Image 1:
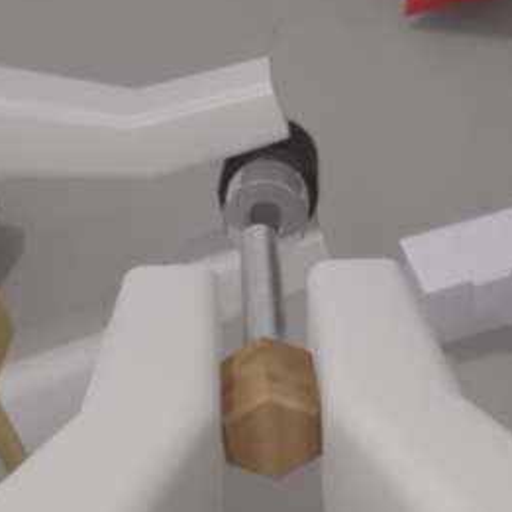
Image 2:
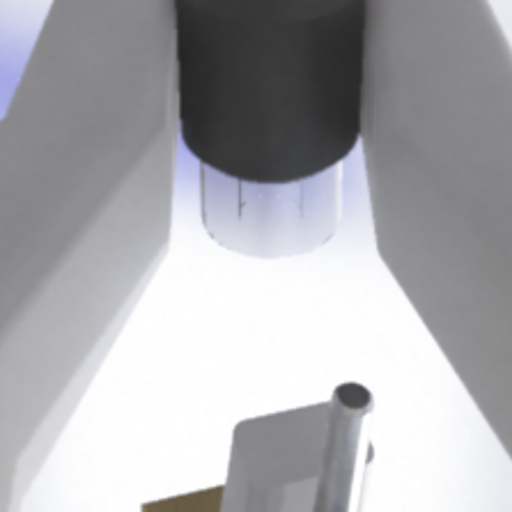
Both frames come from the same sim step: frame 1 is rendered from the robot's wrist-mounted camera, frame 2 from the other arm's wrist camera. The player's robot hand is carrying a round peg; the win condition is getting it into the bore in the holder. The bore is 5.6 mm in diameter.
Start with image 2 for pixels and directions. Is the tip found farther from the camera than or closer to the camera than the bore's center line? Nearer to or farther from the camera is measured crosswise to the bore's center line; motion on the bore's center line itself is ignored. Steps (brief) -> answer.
Image 2: tip at [354, 395], bore at [270, 216]
Image 1: tip at [258, 239], bore at [265, 220]
Let g be the gap along the axis, d the offset away from image 2's camera, and s the offset to the right in image 2
s ≈ 8.2 mm
In image 2 it looks 17.7 mm out along the axis: 0.78 g - 0.63 d + 0.03 s = 17.7
In image 1 it looks -0.5 mm across the axis (right is positive): 0.88 d - 0.47 s = -0.5
Solving: g = 25.5 mm, d = 3.8 mm
Answer: Farther
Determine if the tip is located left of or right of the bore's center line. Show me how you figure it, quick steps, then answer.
Tip at [354, 395], bore at [270, 216]
Gap along the axis ≈ 25.5 mm
Pushed straight in, it lands at [361, 192]
Its miss has a component of 90.8 px right
Scale that way ≈ 11.08 px/mm
Offset = 90.8 / 11.08 = 8.2 mm
Answer: Right
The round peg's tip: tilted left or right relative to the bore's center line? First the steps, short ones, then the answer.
Tip at [354, 395]
10 mm back along its center line: [343, 459]
If it were straight, that would be at [351, 464]
The difference has a component of 8.1 px left
At about 9.53 px/mm, that's 8.1 / 9.53 = 0.8 mm
Its back end leans asin(0.8 / 10) = 5° that way, so its tip points right
Answer: Right
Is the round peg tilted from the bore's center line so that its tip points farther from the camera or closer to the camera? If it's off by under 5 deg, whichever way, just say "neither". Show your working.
Tip at [354, 395]
10 mm back along its center line: [343, 459]
If it were straight, that would be at [351, 464]
The difference has a component of 4.3 px farther from the camera
At about 7.84 px/mm, that's 4.3 / 7.84 = 0.5 mm
Its back end leans asin(0.5 / 10) = 3° that way, so its tip points closer to the camera
Answer: neither
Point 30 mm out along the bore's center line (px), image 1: [254, 325]
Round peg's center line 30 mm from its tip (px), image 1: [269, 395]
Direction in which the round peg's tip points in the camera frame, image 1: [-0.02, -0.52, 0.86]
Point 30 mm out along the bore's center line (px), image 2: [271, 453]
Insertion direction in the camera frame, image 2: [-0.01, -0.89, -0.45]
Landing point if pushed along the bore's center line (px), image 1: [268, 161]
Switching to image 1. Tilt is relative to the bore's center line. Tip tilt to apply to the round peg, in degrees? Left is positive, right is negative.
-5°
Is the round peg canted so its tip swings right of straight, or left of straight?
Left
